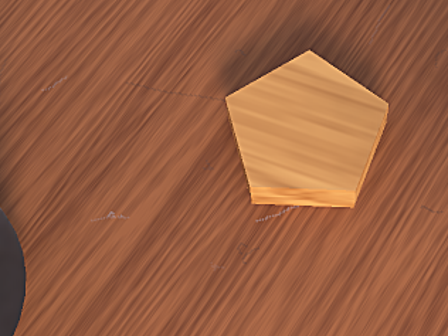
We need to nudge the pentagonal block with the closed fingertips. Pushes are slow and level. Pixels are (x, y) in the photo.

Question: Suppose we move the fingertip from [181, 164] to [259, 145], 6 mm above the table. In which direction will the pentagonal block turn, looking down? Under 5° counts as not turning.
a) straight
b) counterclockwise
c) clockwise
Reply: a
